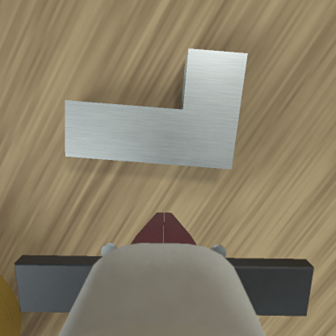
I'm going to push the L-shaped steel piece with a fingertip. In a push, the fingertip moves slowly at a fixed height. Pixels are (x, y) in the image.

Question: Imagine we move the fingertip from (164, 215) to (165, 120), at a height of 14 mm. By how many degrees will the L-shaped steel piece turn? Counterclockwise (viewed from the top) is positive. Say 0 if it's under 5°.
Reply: 0

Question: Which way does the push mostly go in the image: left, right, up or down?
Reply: up
